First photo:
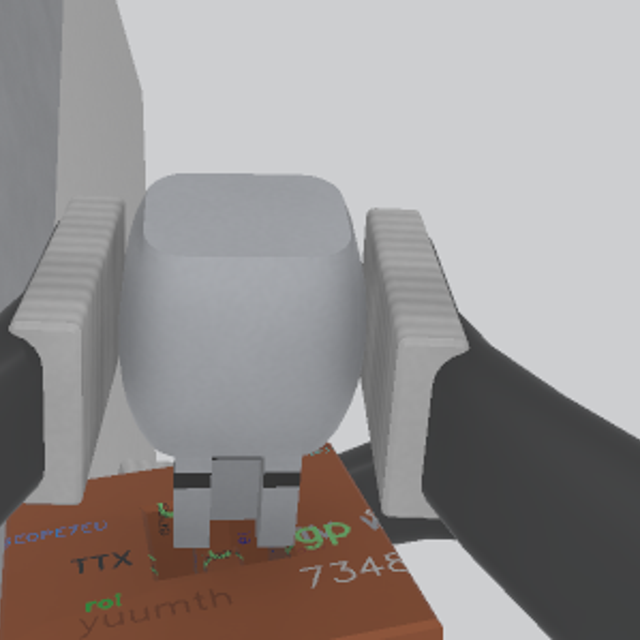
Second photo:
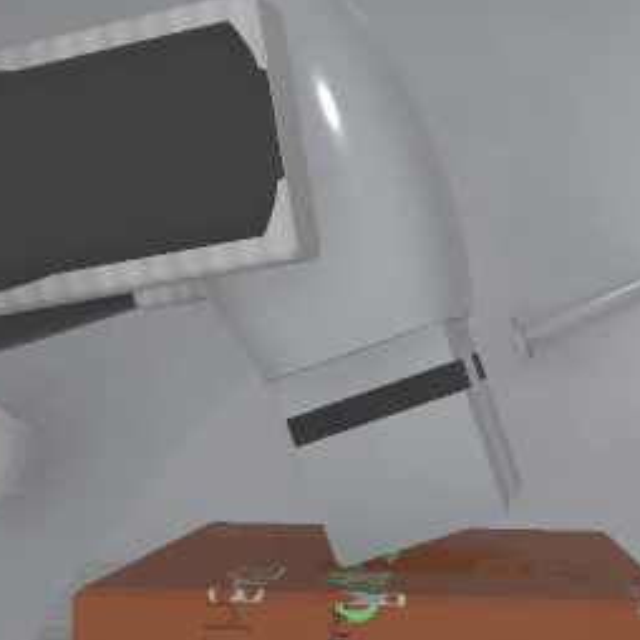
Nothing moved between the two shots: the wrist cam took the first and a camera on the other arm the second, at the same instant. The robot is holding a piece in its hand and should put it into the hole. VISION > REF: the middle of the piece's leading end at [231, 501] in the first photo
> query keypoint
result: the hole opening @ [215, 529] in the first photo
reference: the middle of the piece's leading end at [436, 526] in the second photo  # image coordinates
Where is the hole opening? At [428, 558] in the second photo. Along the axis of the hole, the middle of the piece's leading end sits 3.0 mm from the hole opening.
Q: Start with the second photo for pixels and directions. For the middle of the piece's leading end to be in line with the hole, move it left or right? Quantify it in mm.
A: left, 0.6 mm

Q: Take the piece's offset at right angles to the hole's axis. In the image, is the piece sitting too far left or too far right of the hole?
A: Right

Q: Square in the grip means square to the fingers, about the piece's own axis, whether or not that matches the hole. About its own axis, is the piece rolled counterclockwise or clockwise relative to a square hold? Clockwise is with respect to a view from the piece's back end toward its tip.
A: counterclockwise

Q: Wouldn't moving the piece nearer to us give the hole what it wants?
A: No

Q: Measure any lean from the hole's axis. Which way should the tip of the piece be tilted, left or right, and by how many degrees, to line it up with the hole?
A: Left, 20 degrees

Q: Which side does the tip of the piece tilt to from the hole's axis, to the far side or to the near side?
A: far side

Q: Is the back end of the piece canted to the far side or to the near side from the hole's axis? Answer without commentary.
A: near side

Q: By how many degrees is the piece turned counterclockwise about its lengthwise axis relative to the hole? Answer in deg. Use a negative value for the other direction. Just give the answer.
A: -9

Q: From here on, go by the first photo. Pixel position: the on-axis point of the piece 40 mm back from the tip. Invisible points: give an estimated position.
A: [245, 229]

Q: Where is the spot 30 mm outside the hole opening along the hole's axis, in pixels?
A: [199, 292]

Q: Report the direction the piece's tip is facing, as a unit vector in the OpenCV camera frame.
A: [-0.06, 0.88, 0.48]

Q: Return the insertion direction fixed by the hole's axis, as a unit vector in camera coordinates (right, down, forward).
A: [0.05, 0.99, 0.16]

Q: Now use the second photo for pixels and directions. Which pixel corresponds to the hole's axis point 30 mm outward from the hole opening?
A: [435, 203]

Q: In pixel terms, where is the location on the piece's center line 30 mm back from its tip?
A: [316, 182]

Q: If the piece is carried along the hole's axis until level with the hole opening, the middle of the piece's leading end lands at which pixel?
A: [435, 562]

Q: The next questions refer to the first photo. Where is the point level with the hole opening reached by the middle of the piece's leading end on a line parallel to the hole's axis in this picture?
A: [233, 523]

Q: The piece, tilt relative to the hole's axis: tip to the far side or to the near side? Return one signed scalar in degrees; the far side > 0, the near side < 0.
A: 20

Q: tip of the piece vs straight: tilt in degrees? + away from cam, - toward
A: +20°
